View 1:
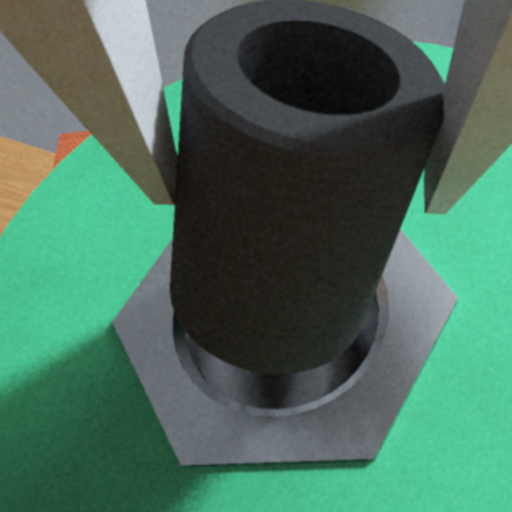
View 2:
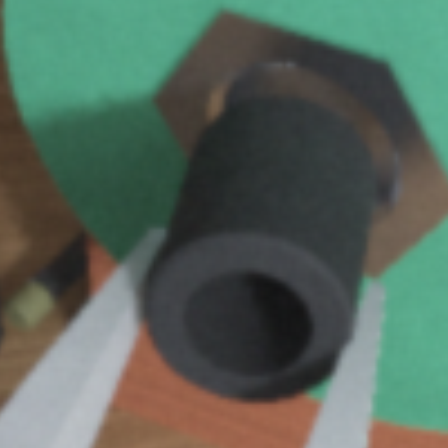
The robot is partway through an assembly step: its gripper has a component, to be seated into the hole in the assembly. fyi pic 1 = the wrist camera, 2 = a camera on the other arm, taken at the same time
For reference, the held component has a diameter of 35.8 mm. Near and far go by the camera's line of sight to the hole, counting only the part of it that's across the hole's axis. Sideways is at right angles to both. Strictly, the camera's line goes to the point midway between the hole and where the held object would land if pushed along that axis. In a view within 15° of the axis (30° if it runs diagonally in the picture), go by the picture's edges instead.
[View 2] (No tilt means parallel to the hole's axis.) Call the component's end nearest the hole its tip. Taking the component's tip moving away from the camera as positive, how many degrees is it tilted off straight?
19°
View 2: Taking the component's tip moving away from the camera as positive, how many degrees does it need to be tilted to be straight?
-19°
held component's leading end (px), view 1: (269, 290)
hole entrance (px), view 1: (278, 310)
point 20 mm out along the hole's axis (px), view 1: (256, 256)
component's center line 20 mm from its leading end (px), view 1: (286, 211)
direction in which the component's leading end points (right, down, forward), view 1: [-0.15, 0.66, 0.74]
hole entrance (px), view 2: (303, 151)
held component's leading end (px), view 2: (283, 176)
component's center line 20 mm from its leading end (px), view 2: (269, 234)
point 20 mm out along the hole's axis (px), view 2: (256, 216)
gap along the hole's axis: 8.1 mm
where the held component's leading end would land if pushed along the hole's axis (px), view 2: (302, 151)
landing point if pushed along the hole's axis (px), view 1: (277, 310)
